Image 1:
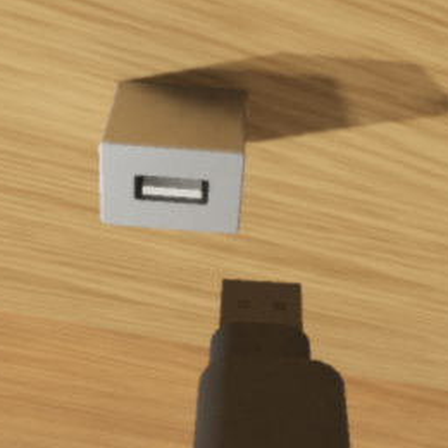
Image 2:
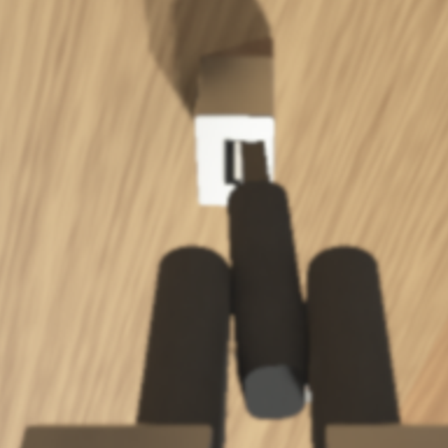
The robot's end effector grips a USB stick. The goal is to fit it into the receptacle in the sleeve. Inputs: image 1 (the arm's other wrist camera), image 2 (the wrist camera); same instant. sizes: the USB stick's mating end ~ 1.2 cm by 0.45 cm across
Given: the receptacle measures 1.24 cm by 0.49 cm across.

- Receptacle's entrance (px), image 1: (171, 190)
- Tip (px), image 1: (260, 290)
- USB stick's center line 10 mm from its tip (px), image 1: (260, 336)
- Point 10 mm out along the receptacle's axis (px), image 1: (166, 222)
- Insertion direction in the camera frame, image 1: [0.00, -0.62, 0.79]
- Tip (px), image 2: (252, 166)
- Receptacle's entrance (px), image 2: (234, 162)
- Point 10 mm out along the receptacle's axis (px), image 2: (233, 194)
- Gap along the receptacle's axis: 20.7 mm
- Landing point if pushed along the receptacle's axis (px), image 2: (254, 101)
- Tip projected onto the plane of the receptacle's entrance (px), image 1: (261, 217)
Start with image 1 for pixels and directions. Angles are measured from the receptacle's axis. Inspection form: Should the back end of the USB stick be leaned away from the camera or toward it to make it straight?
The back end should be leaned 4.4° toward the camera.
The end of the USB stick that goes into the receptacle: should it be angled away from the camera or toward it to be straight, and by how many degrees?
Away from the camera, 4.4°
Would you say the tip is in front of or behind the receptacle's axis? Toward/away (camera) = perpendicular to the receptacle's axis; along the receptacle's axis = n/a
Behind
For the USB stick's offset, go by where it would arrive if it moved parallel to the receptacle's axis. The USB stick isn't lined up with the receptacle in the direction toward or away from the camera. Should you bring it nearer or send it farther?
Nearer
